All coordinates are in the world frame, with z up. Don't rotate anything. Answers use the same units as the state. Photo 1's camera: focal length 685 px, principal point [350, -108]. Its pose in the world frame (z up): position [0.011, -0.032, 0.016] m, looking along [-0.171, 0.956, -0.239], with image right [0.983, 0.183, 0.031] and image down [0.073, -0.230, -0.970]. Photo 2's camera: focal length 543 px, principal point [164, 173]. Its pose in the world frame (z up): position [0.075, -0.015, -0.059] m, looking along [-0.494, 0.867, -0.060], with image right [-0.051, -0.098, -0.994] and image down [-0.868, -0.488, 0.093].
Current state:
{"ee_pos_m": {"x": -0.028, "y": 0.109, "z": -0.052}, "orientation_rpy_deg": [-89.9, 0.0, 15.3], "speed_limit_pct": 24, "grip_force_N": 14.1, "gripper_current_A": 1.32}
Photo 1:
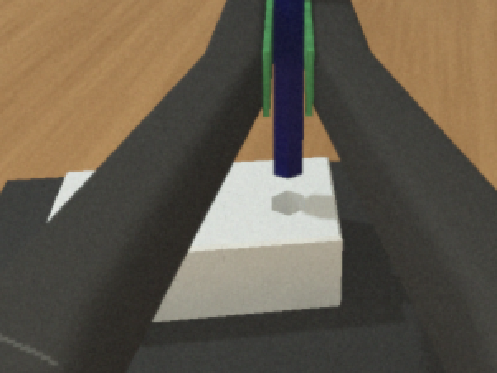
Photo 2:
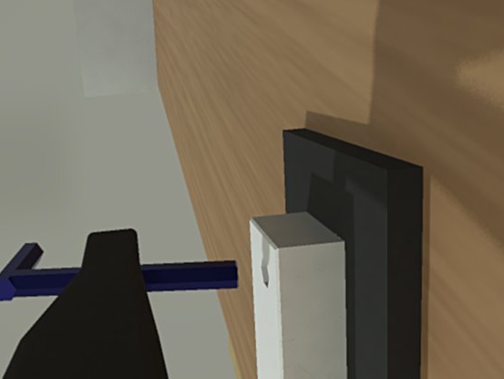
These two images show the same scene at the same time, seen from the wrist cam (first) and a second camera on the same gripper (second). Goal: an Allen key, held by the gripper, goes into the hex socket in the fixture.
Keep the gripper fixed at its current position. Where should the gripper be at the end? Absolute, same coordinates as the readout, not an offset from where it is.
{"x": -0.028, "y": 0.109, "z": -0.052}
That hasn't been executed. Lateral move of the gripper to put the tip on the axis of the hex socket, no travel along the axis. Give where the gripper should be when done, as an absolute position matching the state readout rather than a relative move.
{"x": -0.028, "y": 0.108, "z": -0.052}
